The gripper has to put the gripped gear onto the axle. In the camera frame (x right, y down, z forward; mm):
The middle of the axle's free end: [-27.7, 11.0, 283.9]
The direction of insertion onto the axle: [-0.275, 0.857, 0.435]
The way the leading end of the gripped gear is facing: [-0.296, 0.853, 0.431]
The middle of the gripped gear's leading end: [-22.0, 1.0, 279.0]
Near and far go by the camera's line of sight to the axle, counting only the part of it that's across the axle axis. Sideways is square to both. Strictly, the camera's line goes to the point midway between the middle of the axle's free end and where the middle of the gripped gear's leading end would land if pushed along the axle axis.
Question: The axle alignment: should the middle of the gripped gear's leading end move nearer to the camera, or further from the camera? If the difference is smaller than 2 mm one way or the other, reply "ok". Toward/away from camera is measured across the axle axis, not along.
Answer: ok

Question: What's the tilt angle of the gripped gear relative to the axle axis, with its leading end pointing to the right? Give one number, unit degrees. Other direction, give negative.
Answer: -1

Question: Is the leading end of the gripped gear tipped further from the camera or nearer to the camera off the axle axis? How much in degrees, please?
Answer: 0°

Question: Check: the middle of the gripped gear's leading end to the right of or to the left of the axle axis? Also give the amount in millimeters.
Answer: 2 mm right
